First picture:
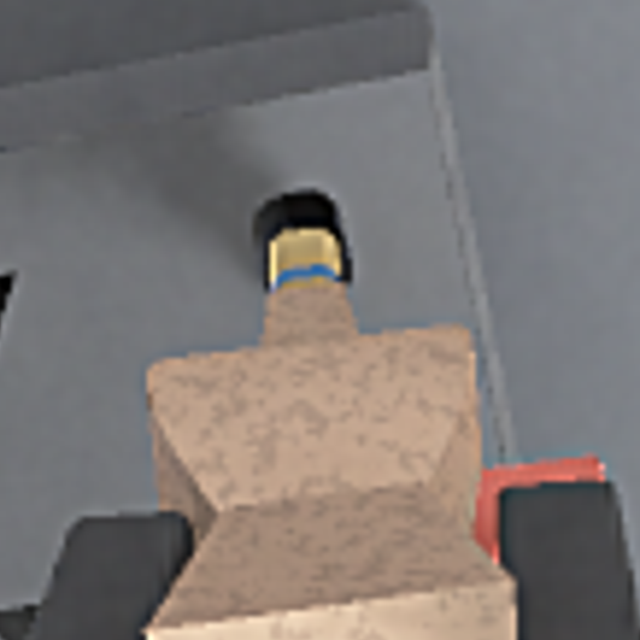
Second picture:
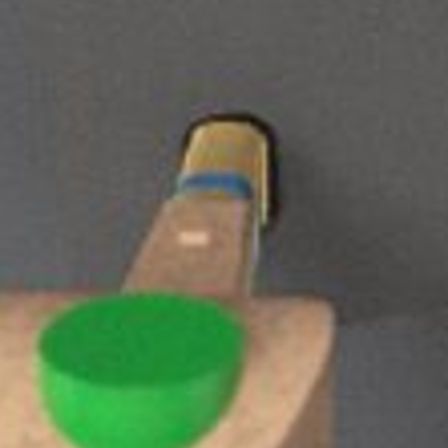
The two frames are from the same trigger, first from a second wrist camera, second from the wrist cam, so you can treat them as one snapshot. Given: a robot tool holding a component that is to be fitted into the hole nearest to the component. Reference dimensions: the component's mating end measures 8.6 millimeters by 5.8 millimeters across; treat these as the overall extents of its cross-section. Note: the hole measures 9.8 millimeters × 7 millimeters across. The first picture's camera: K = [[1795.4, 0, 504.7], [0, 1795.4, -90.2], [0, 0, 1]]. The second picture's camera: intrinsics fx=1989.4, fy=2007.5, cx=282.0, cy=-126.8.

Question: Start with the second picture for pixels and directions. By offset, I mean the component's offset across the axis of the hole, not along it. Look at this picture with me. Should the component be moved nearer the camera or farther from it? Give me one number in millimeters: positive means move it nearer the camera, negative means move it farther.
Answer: -1.6 mm
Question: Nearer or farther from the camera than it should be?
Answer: nearer
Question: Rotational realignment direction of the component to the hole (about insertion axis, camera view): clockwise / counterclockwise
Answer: counterclockwise
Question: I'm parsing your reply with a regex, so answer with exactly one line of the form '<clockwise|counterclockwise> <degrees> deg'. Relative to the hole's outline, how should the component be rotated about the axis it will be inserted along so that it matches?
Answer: counterclockwise 6 deg
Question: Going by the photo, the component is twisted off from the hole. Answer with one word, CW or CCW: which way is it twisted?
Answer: CW
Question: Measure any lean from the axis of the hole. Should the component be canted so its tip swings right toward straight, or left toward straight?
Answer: Left
